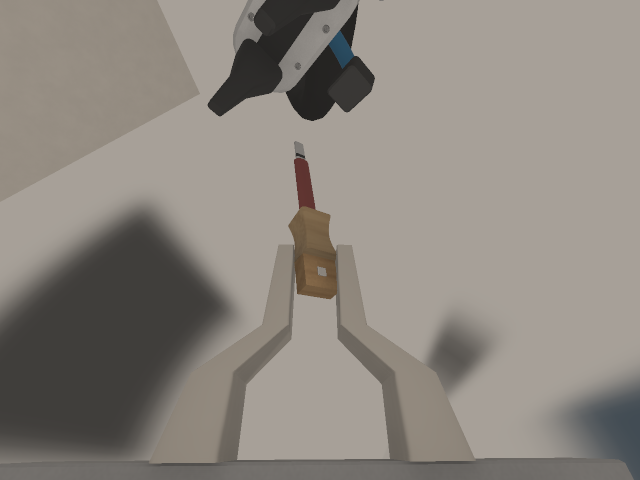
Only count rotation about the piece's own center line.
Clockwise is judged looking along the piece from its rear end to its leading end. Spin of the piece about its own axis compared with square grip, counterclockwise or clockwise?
clockwise
